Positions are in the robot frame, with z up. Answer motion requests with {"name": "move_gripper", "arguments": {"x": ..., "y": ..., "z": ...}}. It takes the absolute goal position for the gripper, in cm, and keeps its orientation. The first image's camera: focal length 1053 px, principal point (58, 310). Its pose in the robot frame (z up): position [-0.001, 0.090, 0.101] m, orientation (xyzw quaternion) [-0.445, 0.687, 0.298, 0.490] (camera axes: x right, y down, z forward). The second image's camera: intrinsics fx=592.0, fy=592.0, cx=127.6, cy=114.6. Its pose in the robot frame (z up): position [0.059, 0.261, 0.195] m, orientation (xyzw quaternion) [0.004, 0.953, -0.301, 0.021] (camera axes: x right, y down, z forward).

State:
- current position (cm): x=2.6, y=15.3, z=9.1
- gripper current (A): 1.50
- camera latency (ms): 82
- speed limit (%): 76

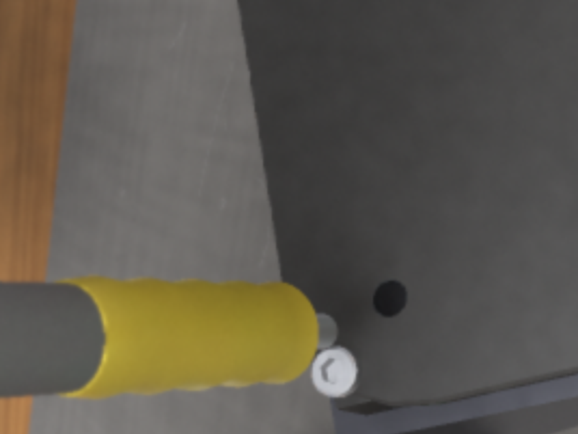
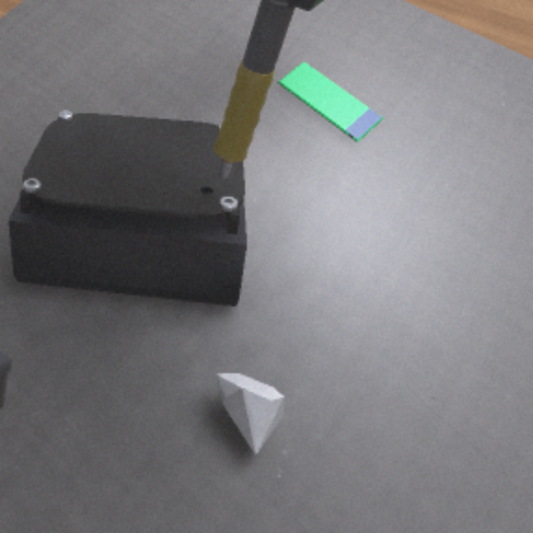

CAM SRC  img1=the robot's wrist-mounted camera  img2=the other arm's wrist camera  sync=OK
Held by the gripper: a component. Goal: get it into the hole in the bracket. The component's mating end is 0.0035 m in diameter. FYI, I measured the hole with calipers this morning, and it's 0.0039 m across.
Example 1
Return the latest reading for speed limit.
76%
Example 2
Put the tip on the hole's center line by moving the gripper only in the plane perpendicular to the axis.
{"name": "move_gripper", "arguments": {"x": 3.0, "y": 14.9, "z": 8.9}}
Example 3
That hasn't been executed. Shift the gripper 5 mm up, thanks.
{"name": "move_gripper", "arguments": {"x": 2.6, "y": 15.3, "z": 9.6}}
